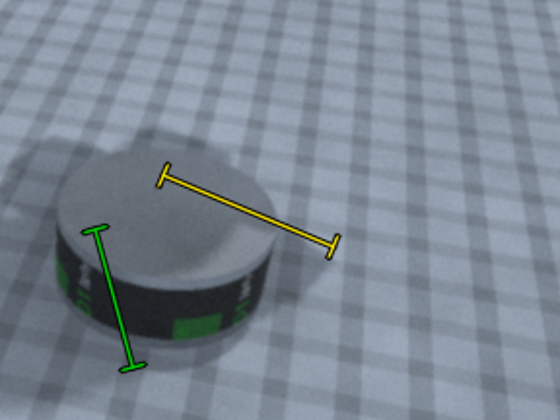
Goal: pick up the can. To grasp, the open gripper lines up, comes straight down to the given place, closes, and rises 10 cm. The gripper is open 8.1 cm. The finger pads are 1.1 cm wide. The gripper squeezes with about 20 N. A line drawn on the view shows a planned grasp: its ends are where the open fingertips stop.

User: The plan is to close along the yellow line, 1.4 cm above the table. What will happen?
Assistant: A finger catches its edge, and pushes it aside.
